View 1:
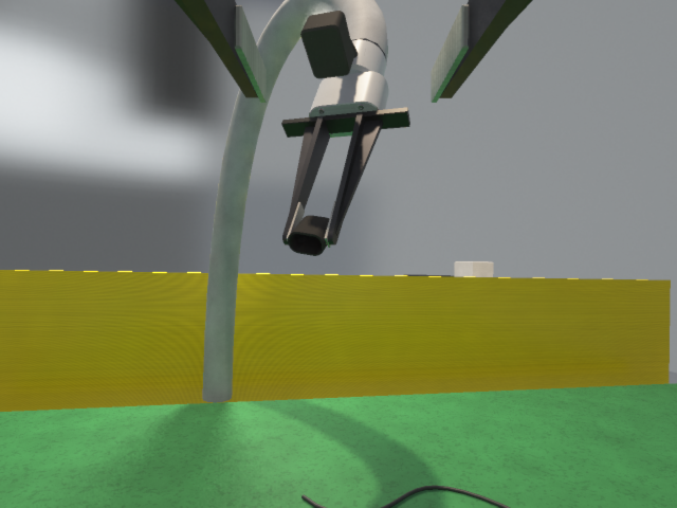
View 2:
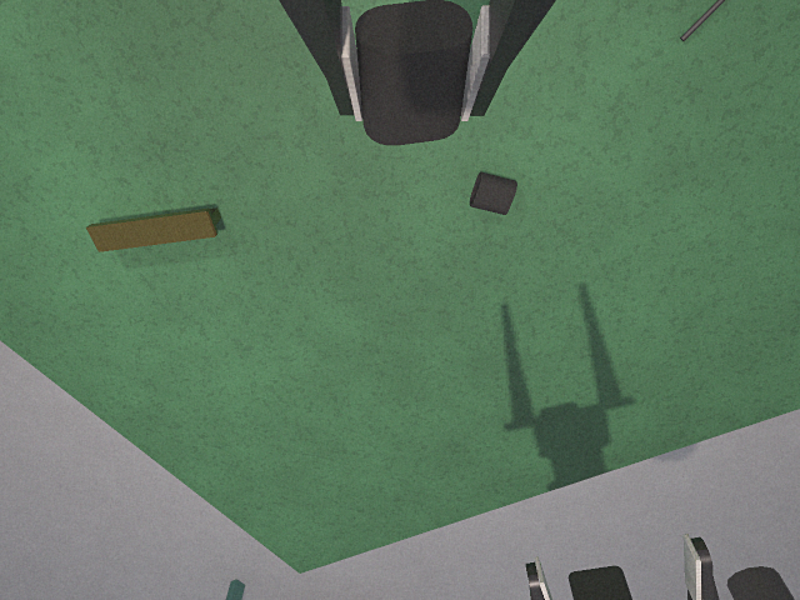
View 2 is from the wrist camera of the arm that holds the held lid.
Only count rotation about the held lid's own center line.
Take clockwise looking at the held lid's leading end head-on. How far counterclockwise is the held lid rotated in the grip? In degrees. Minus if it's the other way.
-10
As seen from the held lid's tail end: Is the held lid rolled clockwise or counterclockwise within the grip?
counterclockwise
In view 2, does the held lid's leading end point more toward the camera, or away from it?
away
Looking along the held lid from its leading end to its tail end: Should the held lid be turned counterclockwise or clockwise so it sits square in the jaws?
counterclockwise
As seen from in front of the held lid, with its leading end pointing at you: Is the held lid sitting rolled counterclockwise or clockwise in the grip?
clockwise
